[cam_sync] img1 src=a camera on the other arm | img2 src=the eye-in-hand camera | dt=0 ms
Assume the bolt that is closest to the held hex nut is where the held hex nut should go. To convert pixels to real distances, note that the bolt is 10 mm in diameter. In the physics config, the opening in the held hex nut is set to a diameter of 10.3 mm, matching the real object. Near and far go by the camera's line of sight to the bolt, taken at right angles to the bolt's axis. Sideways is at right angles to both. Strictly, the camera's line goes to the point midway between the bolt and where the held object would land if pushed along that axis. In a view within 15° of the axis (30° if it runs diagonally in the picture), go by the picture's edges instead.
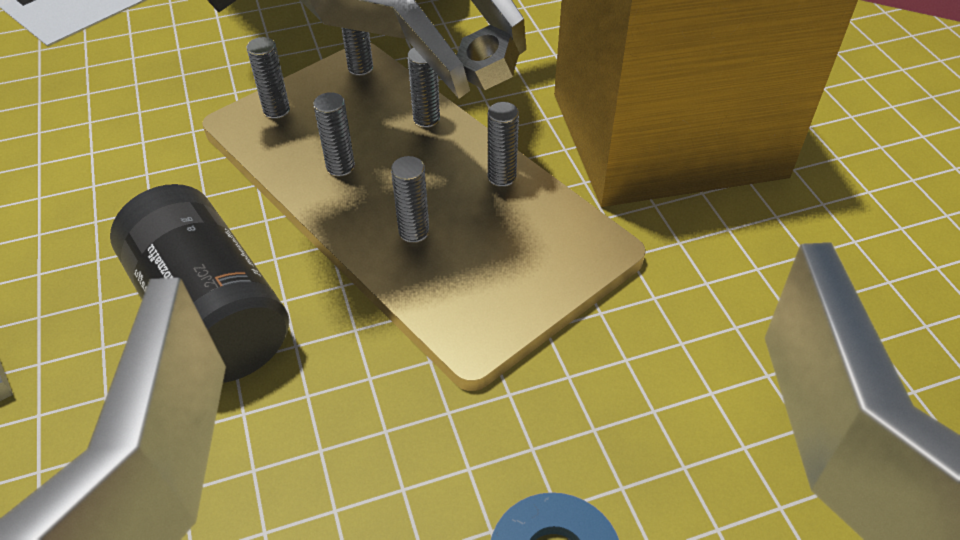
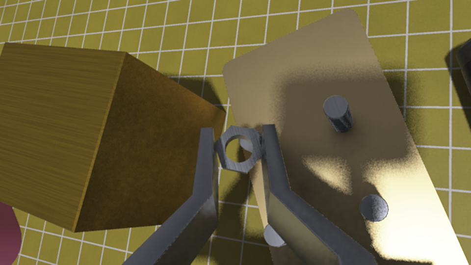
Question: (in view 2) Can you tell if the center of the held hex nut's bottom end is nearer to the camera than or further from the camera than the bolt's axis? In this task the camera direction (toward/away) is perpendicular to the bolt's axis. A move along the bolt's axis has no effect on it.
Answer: nearer
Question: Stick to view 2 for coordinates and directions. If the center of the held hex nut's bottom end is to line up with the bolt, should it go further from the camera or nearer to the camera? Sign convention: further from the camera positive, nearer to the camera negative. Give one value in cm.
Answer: 0.35
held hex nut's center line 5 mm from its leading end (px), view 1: (486, 55)
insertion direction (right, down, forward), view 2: [0.39, 0.21, 0.90]
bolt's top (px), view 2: (248, 138)
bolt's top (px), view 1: (503, 111)
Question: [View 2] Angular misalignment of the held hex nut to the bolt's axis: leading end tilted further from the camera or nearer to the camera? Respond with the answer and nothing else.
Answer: further
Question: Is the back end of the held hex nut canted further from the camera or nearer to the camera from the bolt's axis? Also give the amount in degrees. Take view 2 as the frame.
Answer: nearer, 20°
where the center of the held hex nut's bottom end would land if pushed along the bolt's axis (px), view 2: (249, 155)
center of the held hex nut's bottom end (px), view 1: (492, 67)
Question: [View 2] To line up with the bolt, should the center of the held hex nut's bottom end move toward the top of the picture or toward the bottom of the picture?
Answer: up
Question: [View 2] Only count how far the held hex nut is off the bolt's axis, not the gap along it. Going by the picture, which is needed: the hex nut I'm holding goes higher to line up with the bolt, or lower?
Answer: higher
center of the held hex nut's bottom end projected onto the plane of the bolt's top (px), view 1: (492, 98)
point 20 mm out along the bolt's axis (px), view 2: (230, 128)
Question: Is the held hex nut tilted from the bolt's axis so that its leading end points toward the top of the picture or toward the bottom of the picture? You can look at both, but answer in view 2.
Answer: down
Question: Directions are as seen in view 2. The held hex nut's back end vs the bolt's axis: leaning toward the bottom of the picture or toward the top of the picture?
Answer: up
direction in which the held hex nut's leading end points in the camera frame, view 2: [0.02, 0.20, 0.98]
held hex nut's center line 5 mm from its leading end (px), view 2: (238, 149)
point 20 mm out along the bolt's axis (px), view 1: (504, 57)
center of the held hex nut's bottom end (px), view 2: (239, 151)
